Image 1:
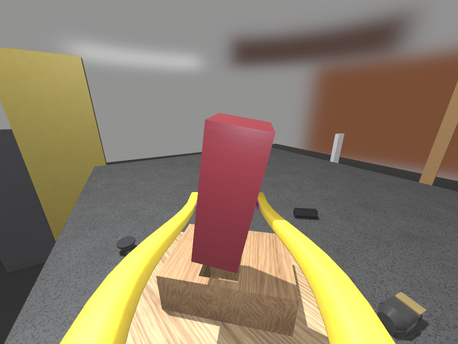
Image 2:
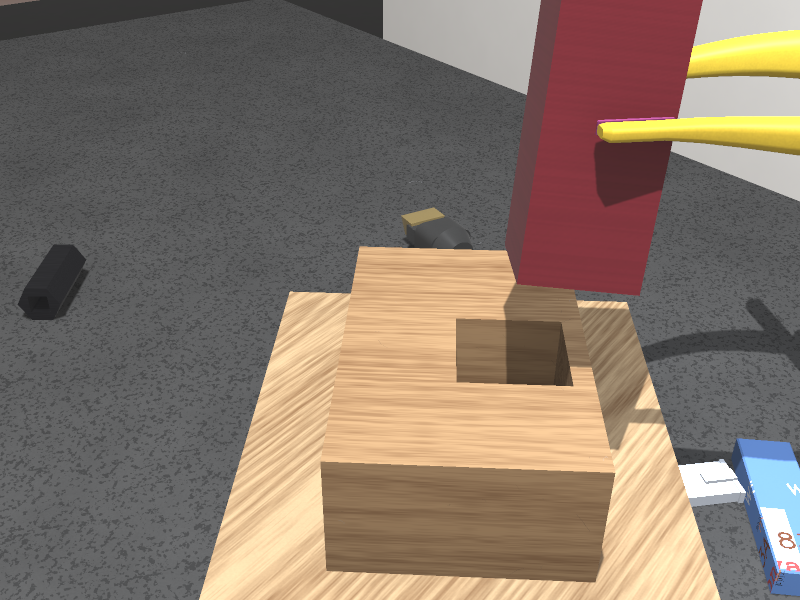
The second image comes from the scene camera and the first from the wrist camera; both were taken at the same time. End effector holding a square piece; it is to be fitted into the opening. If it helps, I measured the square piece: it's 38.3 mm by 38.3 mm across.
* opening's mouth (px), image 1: (222, 263)
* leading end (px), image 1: (218, 248)
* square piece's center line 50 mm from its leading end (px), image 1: (227, 203)
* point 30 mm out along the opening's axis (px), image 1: (221, 239)
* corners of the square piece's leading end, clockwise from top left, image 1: (204, 229), (241, 238), (237, 273), (191, 261)
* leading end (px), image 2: (568, 268)
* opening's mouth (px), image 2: (511, 350)
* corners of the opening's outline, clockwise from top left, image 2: (455, 318), (561, 321), (573, 386), (456, 382)
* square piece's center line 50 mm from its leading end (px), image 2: (595, 116)
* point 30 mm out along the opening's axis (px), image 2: (518, 276)
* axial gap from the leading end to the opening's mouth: 33.3 mm
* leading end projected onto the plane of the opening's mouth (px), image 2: (558, 351)
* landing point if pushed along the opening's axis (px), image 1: (219, 276)
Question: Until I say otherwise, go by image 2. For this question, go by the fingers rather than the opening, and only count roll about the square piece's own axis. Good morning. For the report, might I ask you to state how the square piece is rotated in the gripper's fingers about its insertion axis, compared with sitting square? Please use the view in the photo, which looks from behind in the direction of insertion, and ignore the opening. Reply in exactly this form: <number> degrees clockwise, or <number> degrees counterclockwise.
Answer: 9 degrees clockwise
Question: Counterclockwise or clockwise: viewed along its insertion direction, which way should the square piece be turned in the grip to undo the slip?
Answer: It should be turned counterclockwise in the grip.
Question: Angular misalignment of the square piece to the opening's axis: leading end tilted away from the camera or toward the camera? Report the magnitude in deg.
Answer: toward, 10°
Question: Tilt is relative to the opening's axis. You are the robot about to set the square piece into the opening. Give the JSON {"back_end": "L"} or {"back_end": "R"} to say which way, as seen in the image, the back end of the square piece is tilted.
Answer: {"back_end": "R"}
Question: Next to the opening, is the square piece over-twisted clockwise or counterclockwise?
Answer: counterclockwise
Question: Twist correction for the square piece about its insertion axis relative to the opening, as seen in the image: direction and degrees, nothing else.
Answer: clockwise 2°
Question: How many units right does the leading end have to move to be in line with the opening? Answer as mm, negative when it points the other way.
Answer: -16.0
